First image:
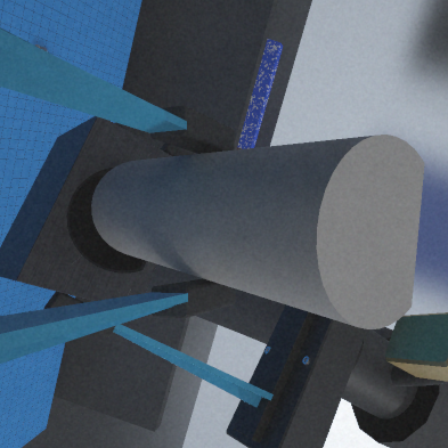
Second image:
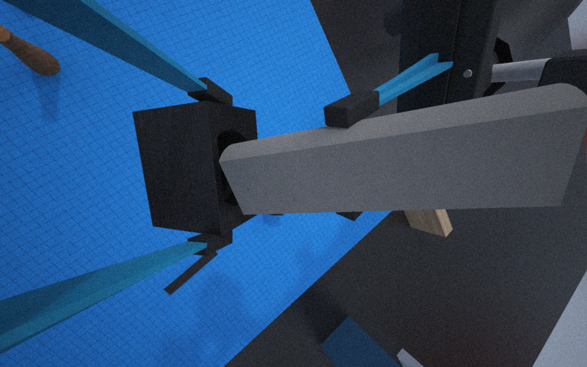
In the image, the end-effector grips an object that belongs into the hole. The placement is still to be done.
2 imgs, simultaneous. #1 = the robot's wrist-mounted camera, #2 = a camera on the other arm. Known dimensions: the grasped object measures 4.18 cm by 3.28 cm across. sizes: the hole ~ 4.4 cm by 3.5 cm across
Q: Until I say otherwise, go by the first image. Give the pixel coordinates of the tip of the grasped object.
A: (145, 208)
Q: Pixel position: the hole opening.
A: (128, 220)
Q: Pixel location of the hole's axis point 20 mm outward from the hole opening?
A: (148, 218)
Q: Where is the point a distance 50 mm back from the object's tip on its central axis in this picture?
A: (202, 214)
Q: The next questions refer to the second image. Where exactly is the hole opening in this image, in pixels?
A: (236, 167)
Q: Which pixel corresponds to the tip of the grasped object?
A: (242, 179)
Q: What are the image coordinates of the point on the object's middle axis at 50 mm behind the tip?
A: (325, 170)
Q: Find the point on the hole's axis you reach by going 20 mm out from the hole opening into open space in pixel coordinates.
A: (265, 167)
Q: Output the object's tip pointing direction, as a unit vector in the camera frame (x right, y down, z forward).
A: [-0.91, 0.08, 0.40]
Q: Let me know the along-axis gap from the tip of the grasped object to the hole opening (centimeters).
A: 0.6 cm
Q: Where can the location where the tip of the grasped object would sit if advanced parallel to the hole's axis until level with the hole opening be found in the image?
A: (234, 178)
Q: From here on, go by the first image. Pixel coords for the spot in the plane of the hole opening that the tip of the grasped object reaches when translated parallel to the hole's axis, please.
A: (140, 209)
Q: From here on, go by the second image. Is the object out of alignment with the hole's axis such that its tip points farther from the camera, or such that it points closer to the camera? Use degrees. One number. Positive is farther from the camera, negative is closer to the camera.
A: 1
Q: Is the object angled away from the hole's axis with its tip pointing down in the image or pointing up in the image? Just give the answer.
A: down
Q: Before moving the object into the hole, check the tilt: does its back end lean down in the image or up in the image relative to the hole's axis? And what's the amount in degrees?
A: up, 6°
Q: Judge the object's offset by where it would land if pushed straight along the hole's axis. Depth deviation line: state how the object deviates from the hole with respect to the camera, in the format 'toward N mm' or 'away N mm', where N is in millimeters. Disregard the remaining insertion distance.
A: toward 2 mm
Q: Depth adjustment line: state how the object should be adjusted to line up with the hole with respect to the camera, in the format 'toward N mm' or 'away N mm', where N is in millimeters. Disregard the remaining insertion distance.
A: away 2 mm
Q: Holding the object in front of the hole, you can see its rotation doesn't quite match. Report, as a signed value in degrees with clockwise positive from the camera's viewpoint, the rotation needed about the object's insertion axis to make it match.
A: +20 degrees
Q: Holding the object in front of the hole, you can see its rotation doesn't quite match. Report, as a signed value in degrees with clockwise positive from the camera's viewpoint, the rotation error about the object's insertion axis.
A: -20 degrees
